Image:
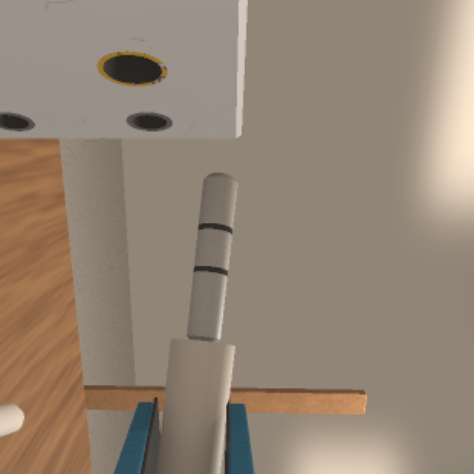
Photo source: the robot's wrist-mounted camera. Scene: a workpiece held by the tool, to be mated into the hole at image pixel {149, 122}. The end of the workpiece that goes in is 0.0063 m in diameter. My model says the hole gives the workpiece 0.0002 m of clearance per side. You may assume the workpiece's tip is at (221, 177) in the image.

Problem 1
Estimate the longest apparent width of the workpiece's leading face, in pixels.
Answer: 24
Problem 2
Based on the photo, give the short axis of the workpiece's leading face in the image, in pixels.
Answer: 8
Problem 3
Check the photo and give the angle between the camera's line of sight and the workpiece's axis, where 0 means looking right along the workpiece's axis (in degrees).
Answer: 72
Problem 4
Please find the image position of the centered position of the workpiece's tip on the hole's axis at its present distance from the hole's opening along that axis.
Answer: (149, 192)
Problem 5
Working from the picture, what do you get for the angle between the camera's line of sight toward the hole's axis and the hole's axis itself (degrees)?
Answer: 69
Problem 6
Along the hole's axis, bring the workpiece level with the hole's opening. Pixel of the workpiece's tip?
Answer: (222, 99)
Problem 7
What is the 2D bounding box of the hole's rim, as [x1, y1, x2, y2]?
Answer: [132, 114, 166, 128]
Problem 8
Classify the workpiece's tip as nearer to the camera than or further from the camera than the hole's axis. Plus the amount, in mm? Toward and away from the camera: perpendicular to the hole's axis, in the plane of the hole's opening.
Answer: 11.0 mm nearer
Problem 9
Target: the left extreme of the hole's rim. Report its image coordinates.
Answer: (132, 121)
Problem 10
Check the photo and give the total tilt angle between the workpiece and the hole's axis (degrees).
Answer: 6
